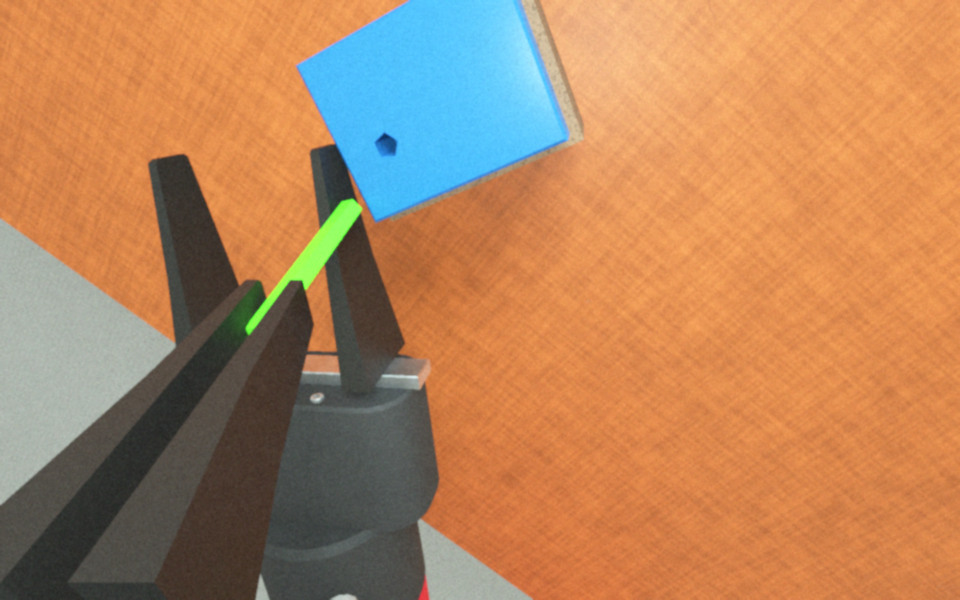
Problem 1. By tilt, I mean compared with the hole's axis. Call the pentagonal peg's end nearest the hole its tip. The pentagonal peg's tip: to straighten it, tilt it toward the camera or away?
Away, by 10°.
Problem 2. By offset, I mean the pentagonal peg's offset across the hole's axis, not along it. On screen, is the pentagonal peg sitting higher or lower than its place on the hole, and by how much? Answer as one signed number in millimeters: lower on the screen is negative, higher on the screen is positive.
-13 mm
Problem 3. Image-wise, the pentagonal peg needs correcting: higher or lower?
Higher
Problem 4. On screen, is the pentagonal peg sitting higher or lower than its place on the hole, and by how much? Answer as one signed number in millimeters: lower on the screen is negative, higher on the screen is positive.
-13 mm
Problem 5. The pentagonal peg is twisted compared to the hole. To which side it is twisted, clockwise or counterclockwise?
Clockwise
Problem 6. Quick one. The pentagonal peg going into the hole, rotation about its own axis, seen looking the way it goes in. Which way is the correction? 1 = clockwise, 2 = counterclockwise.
2
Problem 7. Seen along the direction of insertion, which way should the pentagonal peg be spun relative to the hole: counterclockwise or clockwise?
It should be spun counterclockwise.
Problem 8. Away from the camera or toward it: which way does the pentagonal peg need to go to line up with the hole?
toward
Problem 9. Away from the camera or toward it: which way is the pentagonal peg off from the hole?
away
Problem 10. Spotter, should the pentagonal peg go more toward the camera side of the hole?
Yes
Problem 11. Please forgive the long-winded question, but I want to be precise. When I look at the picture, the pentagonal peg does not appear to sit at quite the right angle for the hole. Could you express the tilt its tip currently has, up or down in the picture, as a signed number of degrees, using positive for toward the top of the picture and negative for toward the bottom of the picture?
+16°
